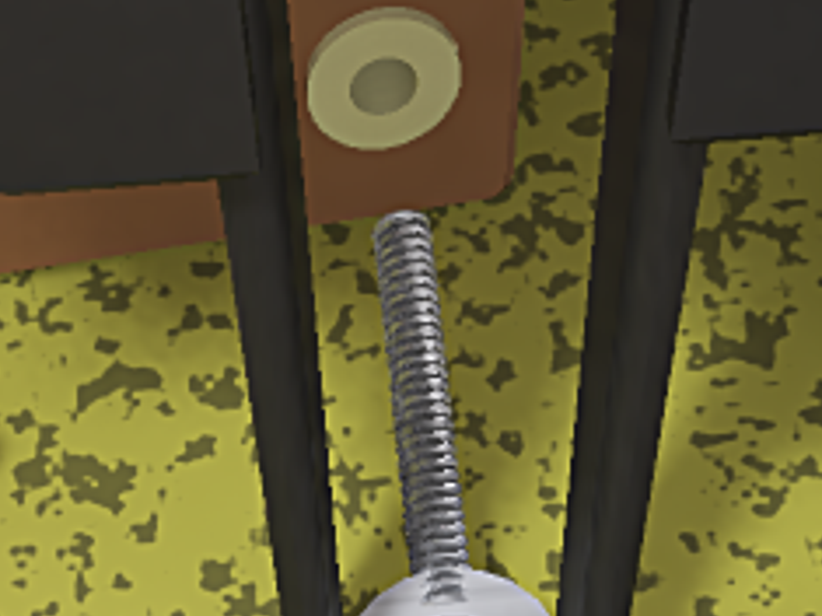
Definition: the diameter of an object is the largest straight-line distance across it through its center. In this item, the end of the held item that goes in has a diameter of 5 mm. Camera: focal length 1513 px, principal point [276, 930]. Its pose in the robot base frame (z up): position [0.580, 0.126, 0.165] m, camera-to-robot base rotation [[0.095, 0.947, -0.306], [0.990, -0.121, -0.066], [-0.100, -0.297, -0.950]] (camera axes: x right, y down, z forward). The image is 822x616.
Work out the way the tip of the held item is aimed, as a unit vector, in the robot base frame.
[-0.99, 0.02, 0.14]
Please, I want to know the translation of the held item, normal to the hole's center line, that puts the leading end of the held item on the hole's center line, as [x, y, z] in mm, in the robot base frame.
[0.0, 0.0, 3.0]
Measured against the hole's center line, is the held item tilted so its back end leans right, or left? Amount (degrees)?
2° left
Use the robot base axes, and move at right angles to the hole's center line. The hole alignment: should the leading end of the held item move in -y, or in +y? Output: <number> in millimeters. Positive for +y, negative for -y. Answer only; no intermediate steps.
0.0
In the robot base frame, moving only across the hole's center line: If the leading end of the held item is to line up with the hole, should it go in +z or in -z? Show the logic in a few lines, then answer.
Move right ≈ 0.3 mm, along [0.00, 1.00, 0.09]
Move away from the camera ≈ -3.0 mm, along [0.00, 0.09, -1.00]
z: 0.3 × 0.09 + -3.0 × -1.0 = 3.0 mm
Answer: +z
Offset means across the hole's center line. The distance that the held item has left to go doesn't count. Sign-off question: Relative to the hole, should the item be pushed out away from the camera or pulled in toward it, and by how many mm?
In toward the camera, 3.0 mm
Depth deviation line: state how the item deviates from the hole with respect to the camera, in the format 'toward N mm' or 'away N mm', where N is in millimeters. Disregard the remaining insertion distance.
away 3.0 mm
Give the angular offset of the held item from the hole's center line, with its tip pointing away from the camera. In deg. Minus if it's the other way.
-8
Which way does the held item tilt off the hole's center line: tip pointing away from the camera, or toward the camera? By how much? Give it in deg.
8° toward
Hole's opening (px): [383, 86]
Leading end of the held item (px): [401, 227]
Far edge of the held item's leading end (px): [404, 244]
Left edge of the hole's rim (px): [349, 94]
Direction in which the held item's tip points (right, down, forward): [-0.09, -0.98, 0.17]
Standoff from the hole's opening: 11.7 mm
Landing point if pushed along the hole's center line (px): [384, 116]
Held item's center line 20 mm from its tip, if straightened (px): [432, 431]
